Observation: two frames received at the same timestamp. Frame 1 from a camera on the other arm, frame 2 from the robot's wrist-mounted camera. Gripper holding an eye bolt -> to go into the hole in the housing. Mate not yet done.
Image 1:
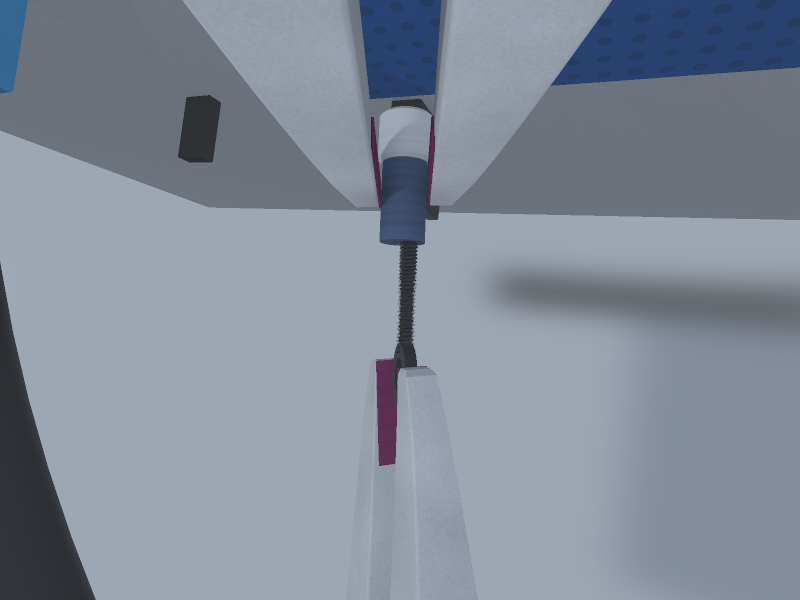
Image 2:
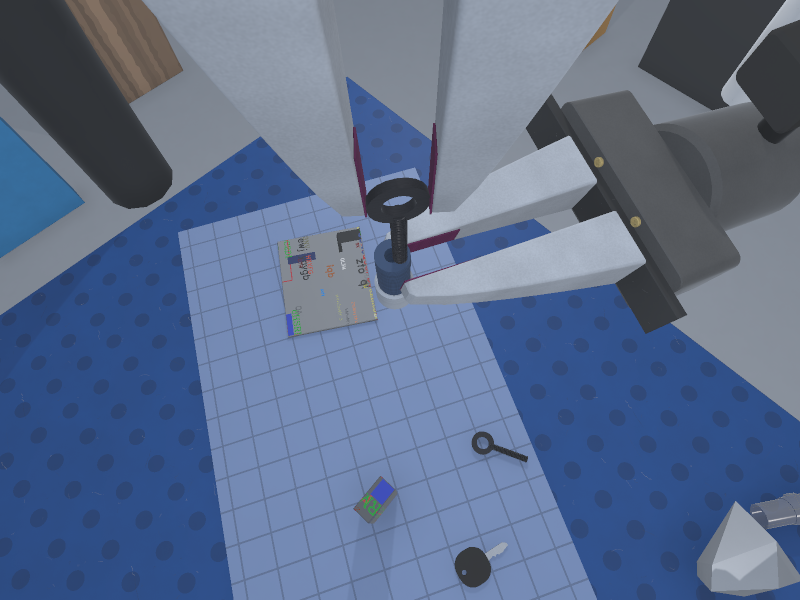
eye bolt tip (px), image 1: (408, 242)
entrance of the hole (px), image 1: (402, 242)
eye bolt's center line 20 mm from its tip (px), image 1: (406, 306)
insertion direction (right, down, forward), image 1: [0.04, -1.00, 0.03]
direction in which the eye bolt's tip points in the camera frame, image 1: [0.04, -1.00, 0.03]
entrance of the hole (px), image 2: (392, 255)
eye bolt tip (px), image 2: (400, 257)
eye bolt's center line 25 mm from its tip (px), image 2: (398, 226)
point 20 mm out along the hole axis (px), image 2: (390, 230)
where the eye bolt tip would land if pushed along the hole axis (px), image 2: (400, 257)
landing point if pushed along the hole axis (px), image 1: (408, 241)

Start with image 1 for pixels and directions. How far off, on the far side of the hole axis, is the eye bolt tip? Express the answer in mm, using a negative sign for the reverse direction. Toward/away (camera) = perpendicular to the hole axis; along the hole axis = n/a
-2.4

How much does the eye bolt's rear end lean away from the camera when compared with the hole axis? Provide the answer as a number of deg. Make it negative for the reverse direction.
0
